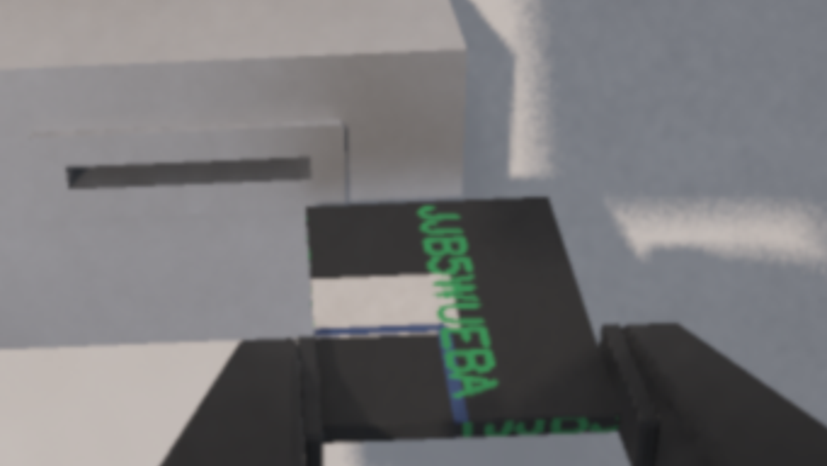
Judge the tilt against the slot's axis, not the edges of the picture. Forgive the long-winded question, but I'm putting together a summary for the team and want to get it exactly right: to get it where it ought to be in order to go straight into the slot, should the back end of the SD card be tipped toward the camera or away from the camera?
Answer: Toward
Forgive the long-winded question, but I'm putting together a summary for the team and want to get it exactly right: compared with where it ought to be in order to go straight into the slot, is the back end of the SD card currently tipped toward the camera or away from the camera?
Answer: Away
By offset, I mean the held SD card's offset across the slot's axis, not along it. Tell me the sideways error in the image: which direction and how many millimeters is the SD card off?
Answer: Right, 23.3 mm
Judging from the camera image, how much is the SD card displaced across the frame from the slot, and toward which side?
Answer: 23.3 mm toward the right
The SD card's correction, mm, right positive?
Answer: -23.3 mm
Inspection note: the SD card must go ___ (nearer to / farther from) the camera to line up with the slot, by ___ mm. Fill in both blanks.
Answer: Nearer to, 4.8 mm
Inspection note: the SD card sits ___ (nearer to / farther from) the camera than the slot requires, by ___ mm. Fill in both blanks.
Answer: Farther from, 4.8 mm
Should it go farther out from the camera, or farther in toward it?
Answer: Farther in toward the camera, 4.8 mm.
